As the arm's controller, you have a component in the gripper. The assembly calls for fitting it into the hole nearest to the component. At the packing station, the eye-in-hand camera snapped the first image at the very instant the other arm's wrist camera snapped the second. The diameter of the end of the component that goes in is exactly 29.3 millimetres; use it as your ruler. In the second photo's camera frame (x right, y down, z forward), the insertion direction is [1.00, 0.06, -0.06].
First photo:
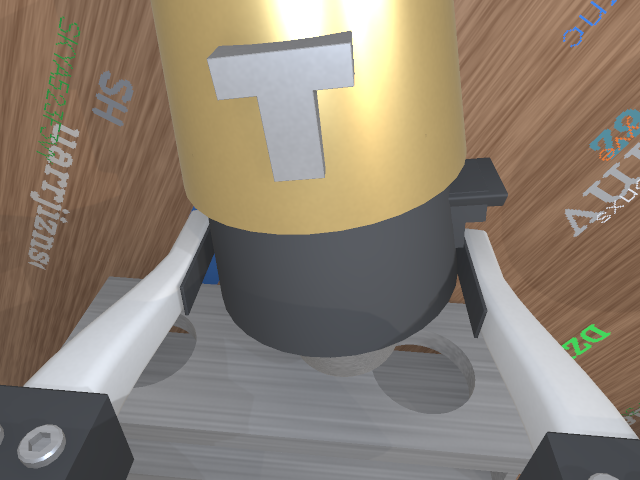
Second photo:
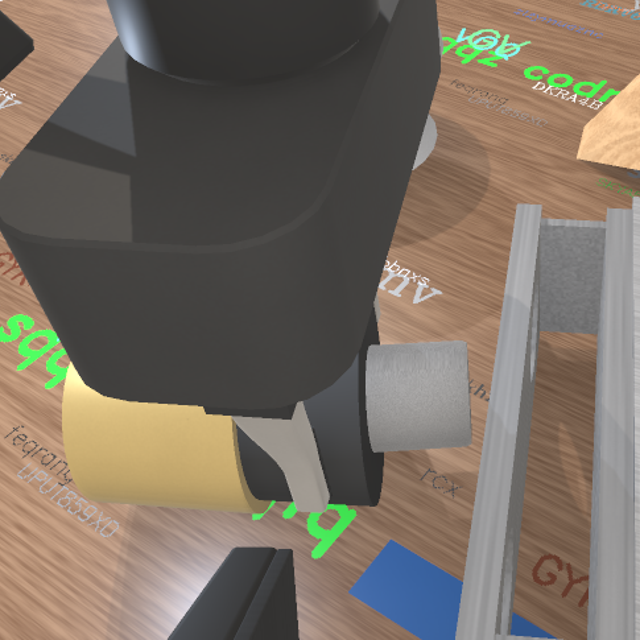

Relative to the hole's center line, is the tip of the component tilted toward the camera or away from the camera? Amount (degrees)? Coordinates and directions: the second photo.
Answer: away, 6°

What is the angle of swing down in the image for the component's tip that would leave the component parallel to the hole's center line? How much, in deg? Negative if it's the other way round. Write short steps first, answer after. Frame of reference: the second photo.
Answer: Tip at (469, 392)
50 mm back along its center line: (287, 403)
If it were straight, that would be at (292, 381)
The difference has a component of 21.4 px down in the image
At about 3.63 px/mm, that's 21.4 / 3.63 = 5.9 mm
Its rear end leans asin(5.9 / 50) = 7° that way, so its tip points up in the image
Final answer: 7

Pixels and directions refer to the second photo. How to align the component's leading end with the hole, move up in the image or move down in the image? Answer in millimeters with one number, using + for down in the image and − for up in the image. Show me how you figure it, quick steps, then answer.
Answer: Tip at (469, 392), hole at (509, 329)
Gap along the axis ≈ 9.0 mm
Pushed straight in, it lands at (501, 394)
Its miss has a component of 65.6 px down in the image
Scale that way ≈ 3.52 px/mm
Offset = 65.6 / 3.52 = 18.6 mm
Final answer: -18.6

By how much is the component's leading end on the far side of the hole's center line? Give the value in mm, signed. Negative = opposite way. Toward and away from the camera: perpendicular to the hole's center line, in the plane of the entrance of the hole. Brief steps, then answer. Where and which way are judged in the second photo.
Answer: The second photo: tip at (469, 392), hole at (509, 329)
The first photo: tip at (346, 335), hole at (422, 367)
Let g be the gap along the axis, d the offset away from the second photo's camera, and s the offset downward in the second photo
s ≈ 18.6 mm
In the second photo it looks 10.0 mm out along the axis: 1.0 g - 0.08 d = 10.0
In the first photo it looks 1.7 mm out along the axis: 0.64 g + 0.71 d + 0.3 s = 1.7
Solving: g = 8.9 mm, d = -13.5 mm
Final answer: -13.5
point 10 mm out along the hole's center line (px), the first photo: (428, 345)
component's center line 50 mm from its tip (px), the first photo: (325, 182)
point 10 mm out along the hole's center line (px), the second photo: (475, 327)
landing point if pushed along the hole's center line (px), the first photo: (344, 356)
